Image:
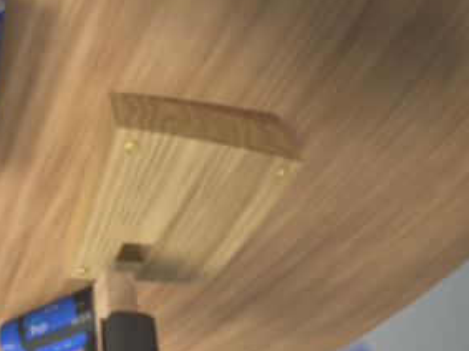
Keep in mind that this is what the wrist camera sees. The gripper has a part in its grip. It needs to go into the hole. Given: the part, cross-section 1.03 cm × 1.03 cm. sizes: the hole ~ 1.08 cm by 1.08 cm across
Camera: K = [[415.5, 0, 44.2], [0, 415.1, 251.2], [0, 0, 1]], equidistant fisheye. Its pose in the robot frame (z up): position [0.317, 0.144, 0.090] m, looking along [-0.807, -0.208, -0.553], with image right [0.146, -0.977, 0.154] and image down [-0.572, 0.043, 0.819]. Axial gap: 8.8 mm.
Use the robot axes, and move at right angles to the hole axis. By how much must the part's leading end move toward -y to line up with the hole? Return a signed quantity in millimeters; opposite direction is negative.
7.1

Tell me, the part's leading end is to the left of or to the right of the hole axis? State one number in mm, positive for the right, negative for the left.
-8.1

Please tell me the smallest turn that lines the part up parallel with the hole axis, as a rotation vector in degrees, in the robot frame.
[1, 1, 0]

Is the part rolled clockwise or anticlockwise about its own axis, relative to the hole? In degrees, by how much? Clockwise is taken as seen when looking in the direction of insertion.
clockwise, 6°

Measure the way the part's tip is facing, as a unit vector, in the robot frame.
[0.02, -0.15, -0.99]
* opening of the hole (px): (133, 252)
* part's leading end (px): (113, 279)
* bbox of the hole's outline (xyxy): [114, 242, 153, 262]
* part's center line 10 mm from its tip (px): (116, 306)
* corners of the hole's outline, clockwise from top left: (123, 242), (153, 244), (143, 262), (114, 260)
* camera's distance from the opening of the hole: 14.2 cm
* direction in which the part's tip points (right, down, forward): [0.00, -0.83, 0.56]
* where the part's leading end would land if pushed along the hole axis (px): (110, 257)
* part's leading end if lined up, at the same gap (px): (137, 274)
